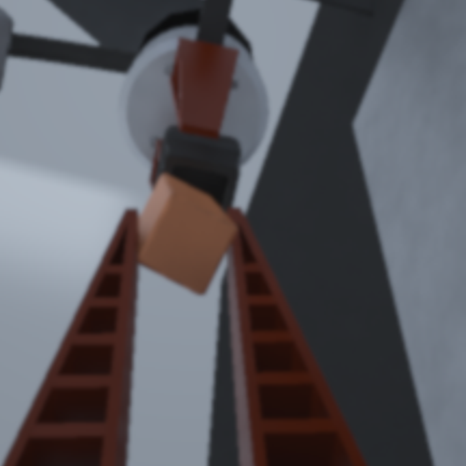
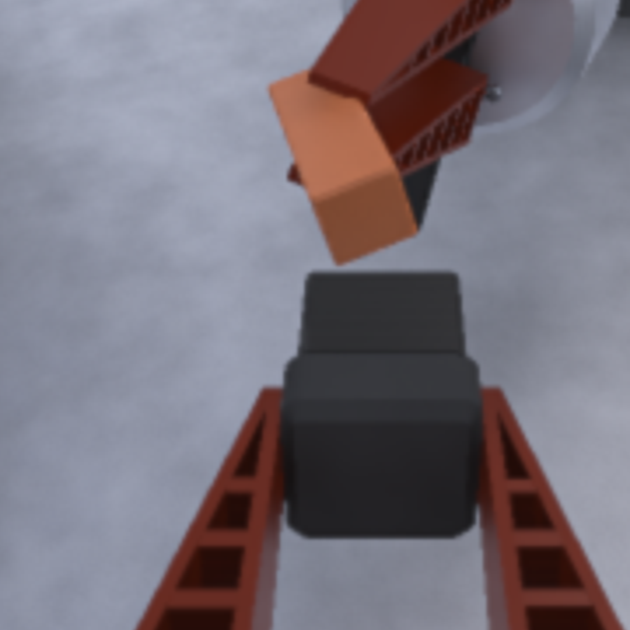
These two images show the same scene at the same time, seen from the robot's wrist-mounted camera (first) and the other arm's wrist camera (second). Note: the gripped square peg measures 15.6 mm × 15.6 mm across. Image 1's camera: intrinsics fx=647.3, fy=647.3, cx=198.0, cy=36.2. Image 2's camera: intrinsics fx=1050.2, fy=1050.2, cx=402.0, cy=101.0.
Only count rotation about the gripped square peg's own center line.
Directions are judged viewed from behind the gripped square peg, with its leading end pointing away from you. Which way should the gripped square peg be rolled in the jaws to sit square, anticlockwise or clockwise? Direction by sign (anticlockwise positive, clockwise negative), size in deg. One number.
28
